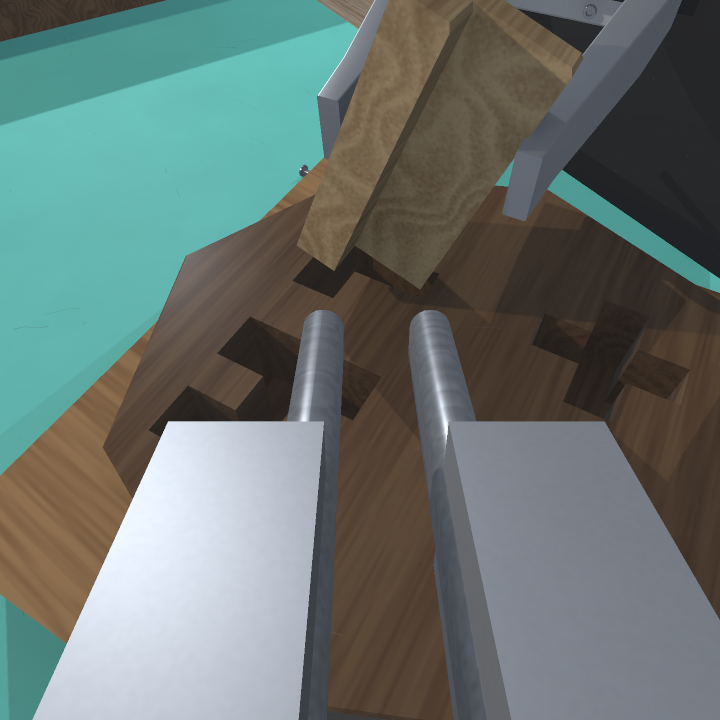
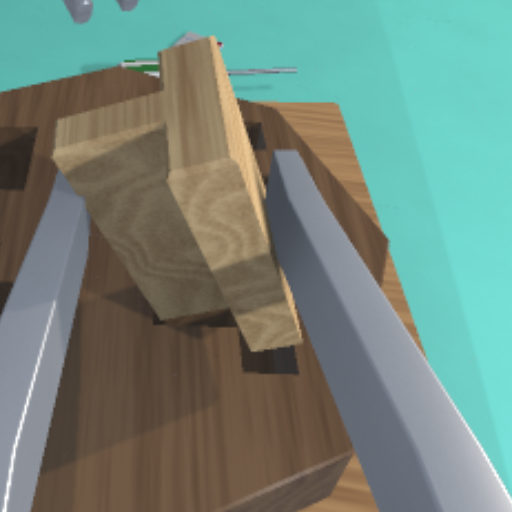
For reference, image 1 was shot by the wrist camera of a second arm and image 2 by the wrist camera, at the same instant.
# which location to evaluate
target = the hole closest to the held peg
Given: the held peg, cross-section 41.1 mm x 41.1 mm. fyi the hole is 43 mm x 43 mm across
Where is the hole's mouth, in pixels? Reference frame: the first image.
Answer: (376, 264)
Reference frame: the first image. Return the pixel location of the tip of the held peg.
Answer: (375, 247)
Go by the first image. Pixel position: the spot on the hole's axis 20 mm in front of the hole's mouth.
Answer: (377, 219)
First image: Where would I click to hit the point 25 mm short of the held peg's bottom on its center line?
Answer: (404, 195)
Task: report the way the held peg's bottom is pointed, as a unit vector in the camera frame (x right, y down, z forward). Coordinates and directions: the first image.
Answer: [-0.33, 0.48, 0.81]
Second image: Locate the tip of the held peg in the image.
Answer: (223, 292)
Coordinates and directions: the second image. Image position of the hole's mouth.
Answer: (220, 307)
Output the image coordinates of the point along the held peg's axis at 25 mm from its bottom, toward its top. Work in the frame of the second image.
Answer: (202, 250)
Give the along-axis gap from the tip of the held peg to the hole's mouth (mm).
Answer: 7.9
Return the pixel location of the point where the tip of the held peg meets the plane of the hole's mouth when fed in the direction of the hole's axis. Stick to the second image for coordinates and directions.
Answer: (221, 307)
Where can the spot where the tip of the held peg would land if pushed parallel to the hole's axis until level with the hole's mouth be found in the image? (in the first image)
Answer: (375, 264)
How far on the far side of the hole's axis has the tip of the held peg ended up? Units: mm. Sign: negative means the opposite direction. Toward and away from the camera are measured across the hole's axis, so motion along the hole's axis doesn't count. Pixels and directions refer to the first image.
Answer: 0.0
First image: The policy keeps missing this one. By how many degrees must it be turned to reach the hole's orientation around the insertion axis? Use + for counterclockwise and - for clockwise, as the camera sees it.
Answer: -2°
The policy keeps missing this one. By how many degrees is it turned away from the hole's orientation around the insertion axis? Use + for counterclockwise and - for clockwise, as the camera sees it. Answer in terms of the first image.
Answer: 2°
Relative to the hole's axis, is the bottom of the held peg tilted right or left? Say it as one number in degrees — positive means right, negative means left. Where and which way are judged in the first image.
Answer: -19
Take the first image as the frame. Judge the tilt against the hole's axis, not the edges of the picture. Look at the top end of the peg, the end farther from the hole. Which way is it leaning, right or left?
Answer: Right
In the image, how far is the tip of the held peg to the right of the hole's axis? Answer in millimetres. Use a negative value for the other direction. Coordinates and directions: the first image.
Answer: -0.4
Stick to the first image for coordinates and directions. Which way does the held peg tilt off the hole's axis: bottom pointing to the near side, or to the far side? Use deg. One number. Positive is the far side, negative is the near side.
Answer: 5
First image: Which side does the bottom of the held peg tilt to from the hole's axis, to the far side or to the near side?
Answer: far side
